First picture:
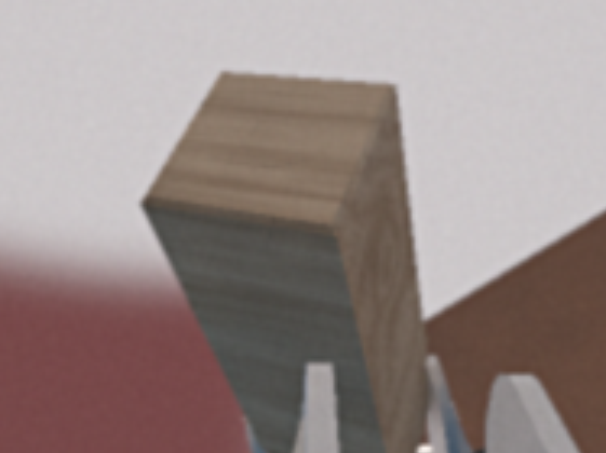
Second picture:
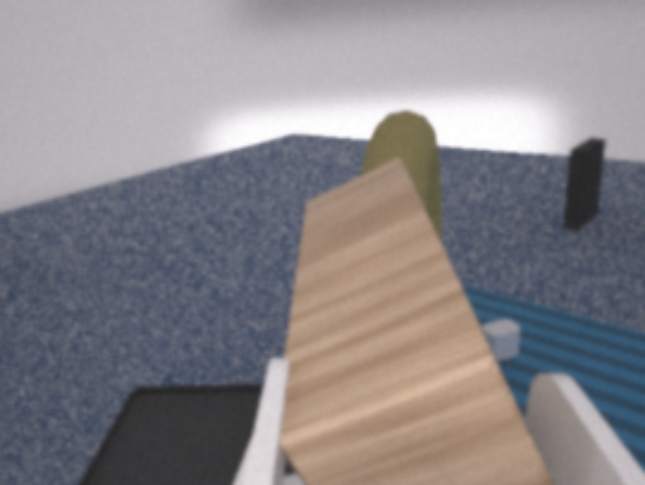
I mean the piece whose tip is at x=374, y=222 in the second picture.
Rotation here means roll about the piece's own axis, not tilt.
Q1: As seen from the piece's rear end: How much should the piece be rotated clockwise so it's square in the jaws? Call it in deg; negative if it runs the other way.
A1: 29
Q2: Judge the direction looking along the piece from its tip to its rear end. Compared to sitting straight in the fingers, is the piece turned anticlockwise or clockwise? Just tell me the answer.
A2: Clockwise
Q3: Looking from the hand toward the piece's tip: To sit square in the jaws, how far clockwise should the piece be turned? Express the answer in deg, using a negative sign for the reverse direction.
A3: 29
